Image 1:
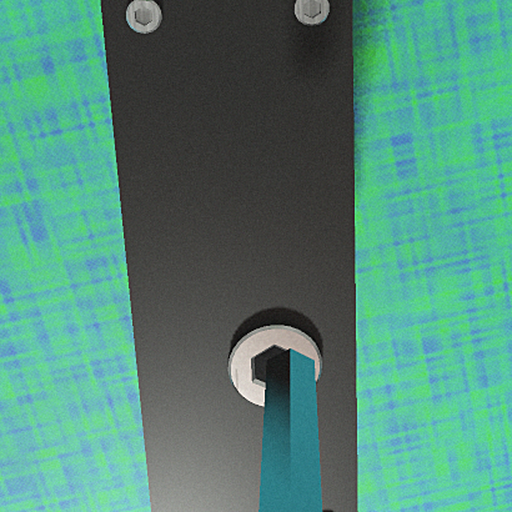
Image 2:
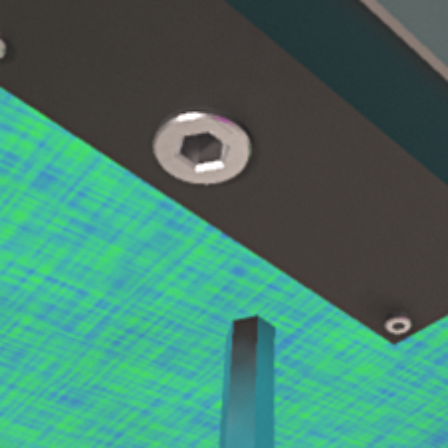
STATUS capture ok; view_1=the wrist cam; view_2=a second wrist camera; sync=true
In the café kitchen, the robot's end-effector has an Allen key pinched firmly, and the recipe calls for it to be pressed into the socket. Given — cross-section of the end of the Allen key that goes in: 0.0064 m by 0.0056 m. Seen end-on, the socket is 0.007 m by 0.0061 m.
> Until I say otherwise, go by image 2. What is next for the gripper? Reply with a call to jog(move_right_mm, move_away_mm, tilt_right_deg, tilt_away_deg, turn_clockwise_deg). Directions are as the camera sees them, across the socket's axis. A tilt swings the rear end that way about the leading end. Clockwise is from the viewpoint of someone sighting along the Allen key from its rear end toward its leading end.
jog(-9.7, -9.1, -3, 3, -2)
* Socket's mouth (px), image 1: (275, 368)
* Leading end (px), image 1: (290, 370)
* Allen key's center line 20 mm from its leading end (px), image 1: (290, 493)
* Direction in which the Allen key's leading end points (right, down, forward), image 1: [0.00, -0.28, 0.96]
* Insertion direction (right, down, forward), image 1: [-0.08, -0.28, 0.96]
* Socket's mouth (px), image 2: (202, 151)
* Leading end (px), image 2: (250, 328)
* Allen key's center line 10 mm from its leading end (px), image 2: (248, 401)
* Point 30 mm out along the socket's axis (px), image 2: (166, 345)
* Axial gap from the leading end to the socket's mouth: 21.2 mm
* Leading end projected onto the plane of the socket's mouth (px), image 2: (262, 201)
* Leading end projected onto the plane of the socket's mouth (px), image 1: (279, 286)
